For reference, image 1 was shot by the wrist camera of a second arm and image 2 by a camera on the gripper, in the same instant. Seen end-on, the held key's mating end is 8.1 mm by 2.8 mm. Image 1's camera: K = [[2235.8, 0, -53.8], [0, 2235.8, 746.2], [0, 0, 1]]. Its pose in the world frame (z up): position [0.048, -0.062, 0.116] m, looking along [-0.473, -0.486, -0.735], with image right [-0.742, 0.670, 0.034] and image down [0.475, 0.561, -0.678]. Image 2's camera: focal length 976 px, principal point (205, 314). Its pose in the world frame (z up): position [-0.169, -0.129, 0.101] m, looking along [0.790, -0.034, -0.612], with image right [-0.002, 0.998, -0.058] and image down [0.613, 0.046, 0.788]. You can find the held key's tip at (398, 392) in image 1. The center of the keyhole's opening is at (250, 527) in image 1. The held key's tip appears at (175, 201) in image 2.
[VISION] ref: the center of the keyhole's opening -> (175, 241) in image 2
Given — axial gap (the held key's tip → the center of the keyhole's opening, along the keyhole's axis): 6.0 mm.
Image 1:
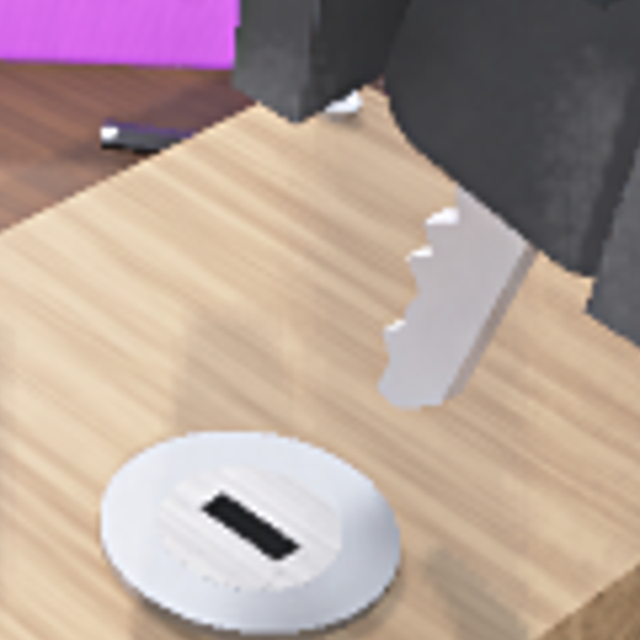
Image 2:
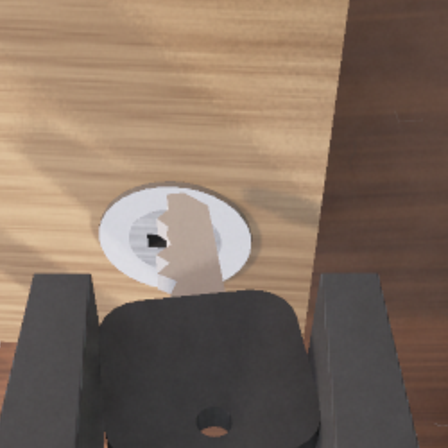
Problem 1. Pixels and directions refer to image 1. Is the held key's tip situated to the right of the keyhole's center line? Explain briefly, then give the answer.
Leading end at (398, 392), keyhole at (250, 527)
Gap along the axis ≈ 6.0 mm
Pushed straight in, it lands at (384, 452)
Its miss has a component of 117.2 px to the right
Scale that way ≈ 12.92 px/mm
Offset = 117.2 / 12.92 = 9.1 mm
=> yes
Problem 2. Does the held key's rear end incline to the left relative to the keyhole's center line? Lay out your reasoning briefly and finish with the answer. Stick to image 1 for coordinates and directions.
Leading end at (398, 392)
30 mm back along its center line: (563, 73)
If it were straight, that would be at (479, 41)
The difference has a component of 88.5 px to the right
At about 15.07 px/mm, that's 88.5 / 15.07 = 5.9 mm
Its rear end leans asin(5.9 / 30) = 11° that way, so its leading end points to the left
=> no
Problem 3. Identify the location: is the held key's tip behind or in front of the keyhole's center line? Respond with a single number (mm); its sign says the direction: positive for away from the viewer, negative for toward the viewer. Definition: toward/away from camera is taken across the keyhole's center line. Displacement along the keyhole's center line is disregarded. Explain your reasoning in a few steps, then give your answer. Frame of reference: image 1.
Image 1: leading end at (398, 392), keyhole at (250, 527)
Image 2: leading end at (175, 201), keyhole at (175, 241)
Let g be the gap along the axis, d the offset away from image 1's camera, and s the offset to the right in image 1
s ≈ 9.1 mm
In image 1 it looks 12.1 mm out along the axis: 0.76 g + 0.65 d - 0.02 s = 12.1
In image 2 it looks -5.5 mm out along the axis: 0.75 g - 0.52 d - 0.42 s = -5.5
Solving: g = 6.0 mm, d = 11.9 mm
=> 11.9
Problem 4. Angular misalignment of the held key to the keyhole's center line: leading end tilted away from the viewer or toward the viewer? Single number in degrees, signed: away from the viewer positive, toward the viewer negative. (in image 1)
3
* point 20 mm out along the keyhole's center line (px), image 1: (288, 313)
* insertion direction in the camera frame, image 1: [-0.03, 0.68, 0.73]
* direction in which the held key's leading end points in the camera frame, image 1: [-0.21, 0.59, 0.78]
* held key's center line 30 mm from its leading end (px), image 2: (204, 373)
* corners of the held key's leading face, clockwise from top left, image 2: (166, 194), (184, 192), (184, 208), (166, 209)
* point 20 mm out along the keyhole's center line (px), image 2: (163, 348)
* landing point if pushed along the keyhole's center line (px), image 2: (178, 170)
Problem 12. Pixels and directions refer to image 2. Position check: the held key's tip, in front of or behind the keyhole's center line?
in front
